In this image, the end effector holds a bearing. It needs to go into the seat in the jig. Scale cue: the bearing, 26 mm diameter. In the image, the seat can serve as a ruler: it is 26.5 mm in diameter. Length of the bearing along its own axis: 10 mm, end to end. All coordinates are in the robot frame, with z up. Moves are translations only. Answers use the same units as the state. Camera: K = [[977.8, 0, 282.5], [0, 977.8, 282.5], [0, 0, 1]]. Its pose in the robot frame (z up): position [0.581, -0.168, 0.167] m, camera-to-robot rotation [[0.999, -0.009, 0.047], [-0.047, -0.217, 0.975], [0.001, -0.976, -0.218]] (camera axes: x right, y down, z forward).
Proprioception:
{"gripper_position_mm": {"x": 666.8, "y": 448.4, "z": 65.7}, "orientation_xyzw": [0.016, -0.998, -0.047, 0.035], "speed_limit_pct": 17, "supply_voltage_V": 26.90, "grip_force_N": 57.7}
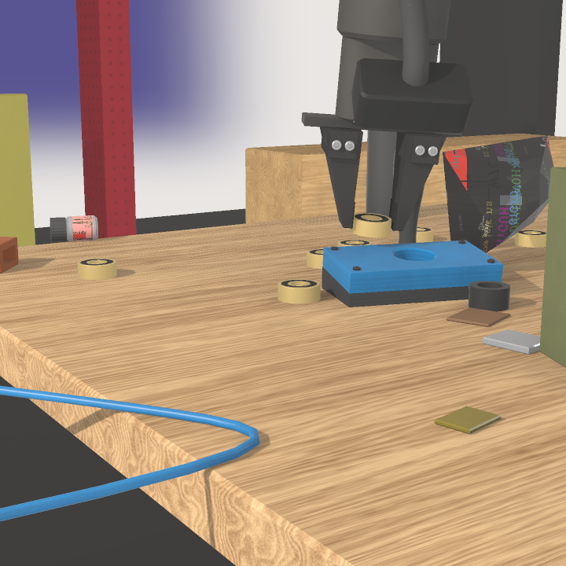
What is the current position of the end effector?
{"x": 666.8, "y": 448.4, "z": 65.7}
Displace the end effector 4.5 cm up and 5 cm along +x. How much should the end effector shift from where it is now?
{"x": 50.0, "y": 0.0, "z": 45.0}
